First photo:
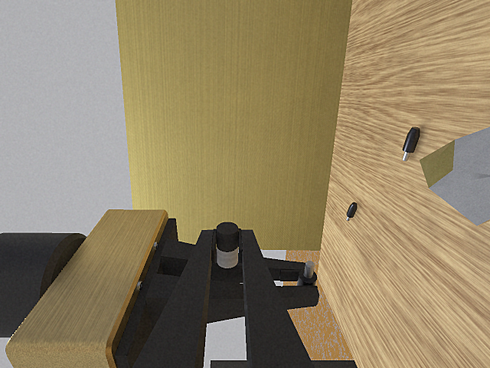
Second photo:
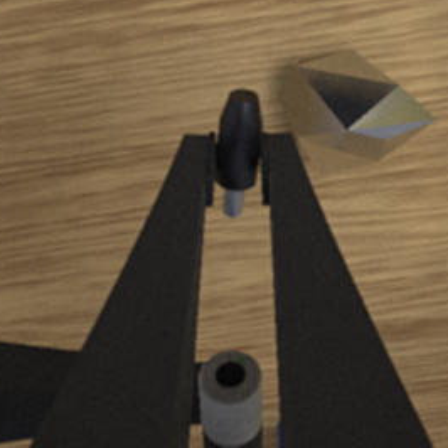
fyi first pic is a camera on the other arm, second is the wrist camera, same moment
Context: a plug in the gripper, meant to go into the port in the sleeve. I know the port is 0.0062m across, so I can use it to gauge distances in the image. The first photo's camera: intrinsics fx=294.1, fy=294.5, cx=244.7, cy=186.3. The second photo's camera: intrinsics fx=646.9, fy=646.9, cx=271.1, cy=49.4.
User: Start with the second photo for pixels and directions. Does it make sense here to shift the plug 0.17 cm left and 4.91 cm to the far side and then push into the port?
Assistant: Not yet. That move goes the wrong way. Tilt the plug's tail end 6.2 deg left, pivoting on its tip. Move the plug 0.17 cm left and 4.91 cm to the near side. Then push it straight in.
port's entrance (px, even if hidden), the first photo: x=227, y=261
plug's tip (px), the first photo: x=310, y=263
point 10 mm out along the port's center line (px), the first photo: x=227, y=274
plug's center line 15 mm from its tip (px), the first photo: x=307, y=280
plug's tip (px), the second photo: x=232, y=213
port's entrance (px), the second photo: x=230, y=374
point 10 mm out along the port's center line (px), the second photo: x=228, y=336
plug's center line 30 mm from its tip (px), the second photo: x=242, y=113
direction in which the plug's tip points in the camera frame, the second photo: [-0.11, 0.91, 0.40]
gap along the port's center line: 0.04 cm
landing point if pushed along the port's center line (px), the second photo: x=232, y=214
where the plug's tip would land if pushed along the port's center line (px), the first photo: x=310, y=262

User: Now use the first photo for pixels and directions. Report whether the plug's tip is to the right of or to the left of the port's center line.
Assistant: right

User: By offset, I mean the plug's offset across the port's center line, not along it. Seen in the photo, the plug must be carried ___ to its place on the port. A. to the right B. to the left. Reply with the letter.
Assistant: B
